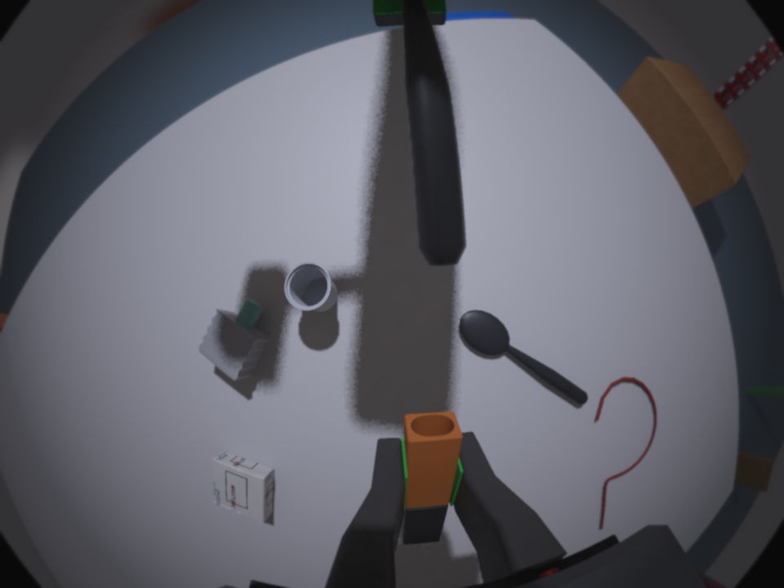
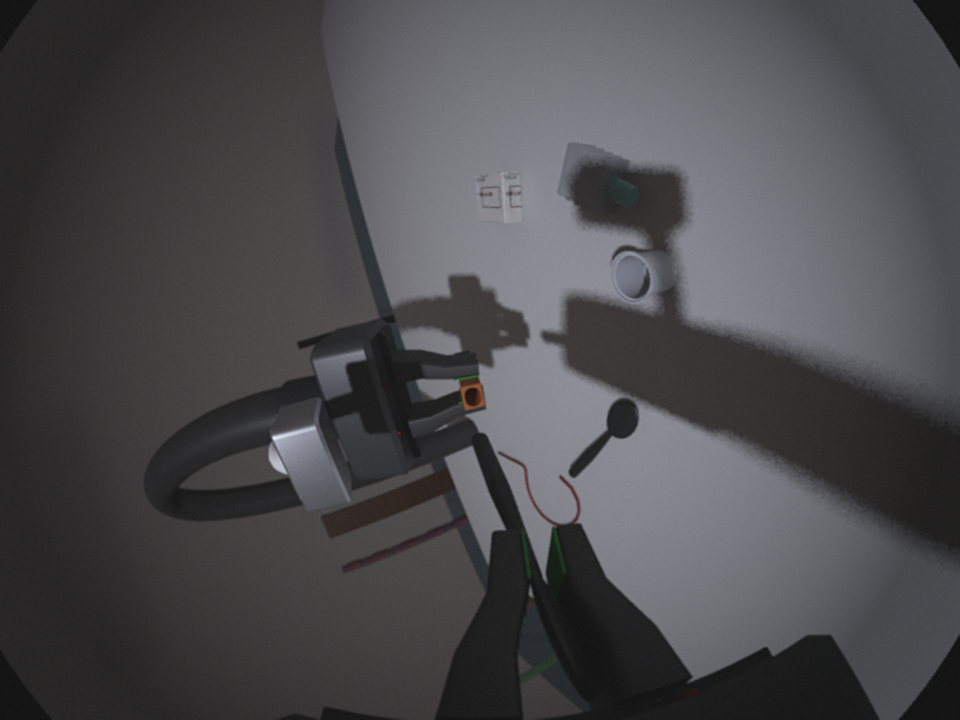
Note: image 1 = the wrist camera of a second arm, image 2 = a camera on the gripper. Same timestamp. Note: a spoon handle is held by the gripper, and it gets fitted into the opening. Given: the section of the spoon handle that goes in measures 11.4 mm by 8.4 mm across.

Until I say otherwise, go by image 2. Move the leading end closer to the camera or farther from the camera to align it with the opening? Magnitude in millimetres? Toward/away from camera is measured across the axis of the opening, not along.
0.0 mm
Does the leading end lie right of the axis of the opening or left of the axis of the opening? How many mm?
left, 2.0 mm
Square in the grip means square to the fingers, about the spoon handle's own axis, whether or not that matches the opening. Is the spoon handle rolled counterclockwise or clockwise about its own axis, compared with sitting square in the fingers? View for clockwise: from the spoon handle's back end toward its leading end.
counterclockwise
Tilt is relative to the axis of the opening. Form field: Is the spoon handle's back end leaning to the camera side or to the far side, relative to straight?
The back end leans 3° to the camera side.
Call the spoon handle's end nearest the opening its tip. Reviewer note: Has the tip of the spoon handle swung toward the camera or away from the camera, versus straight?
The tip has swung 3° away from the camera.
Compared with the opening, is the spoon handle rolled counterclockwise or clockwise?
counterclockwise
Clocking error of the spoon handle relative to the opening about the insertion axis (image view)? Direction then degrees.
CCW 11 deg
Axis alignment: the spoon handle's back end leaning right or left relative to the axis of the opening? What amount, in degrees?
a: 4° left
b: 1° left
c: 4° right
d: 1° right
c
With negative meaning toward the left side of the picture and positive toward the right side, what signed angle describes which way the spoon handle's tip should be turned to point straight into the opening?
+4°
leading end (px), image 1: [443, 264]
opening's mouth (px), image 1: [432, 425]
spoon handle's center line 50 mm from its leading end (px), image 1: [425, 72]
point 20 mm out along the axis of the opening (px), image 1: [437, 368]
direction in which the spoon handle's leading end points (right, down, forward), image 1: [0.07, 0.99, 0.15]
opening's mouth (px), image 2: [472, 397]
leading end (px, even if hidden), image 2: [479, 438]
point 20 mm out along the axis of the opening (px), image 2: [476, 411]
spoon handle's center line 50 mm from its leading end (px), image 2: [503, 499]
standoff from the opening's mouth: 48.3 mm
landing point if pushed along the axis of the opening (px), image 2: [469, 397]
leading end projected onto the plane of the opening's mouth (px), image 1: [434, 429]
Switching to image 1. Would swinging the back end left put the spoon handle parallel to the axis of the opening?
no
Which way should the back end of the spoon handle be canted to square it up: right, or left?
It should be canted right.
